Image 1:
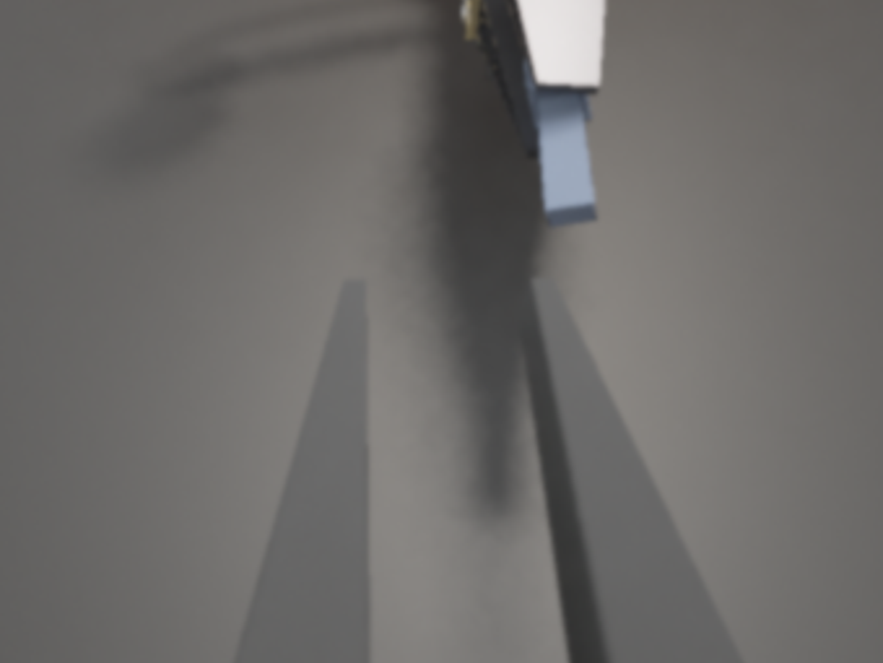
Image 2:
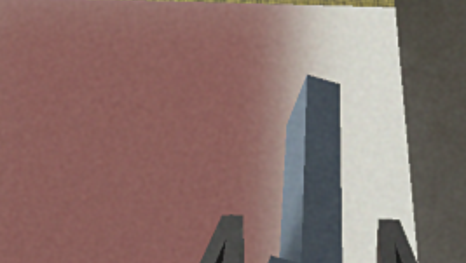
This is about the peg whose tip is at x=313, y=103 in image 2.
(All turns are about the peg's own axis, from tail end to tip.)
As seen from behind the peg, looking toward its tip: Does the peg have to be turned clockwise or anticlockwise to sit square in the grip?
Anticlockwise

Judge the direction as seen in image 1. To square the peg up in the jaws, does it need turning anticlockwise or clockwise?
Clockwise
